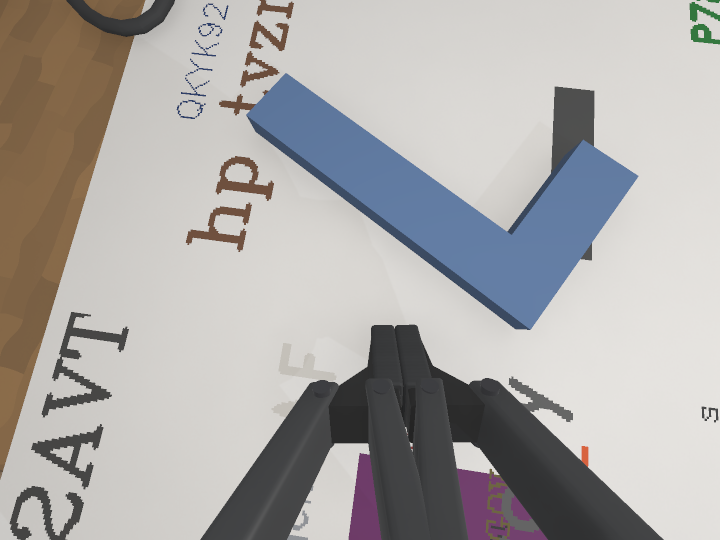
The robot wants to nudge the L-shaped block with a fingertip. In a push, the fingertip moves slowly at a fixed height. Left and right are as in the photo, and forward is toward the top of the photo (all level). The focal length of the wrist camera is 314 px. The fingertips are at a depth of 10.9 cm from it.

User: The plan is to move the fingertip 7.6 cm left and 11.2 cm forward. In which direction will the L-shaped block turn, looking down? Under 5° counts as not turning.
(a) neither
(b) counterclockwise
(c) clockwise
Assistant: a

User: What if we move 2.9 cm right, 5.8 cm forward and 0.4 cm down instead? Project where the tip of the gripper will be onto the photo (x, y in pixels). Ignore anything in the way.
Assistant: [464, 190]

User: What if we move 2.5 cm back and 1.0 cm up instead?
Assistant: [398, 430]

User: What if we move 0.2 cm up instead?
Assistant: [394, 344]
